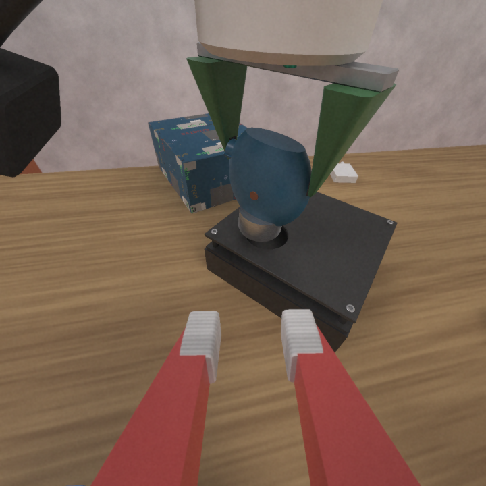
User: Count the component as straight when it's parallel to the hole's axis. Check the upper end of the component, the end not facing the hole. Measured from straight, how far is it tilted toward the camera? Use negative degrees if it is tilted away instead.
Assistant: 2°

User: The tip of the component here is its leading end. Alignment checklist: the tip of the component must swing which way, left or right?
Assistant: right

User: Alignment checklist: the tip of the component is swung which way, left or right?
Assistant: left

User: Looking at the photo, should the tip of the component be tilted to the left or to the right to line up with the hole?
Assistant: To the right.

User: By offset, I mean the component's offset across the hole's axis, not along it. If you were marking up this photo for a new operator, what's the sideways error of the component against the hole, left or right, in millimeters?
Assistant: Left, 6.2 mm
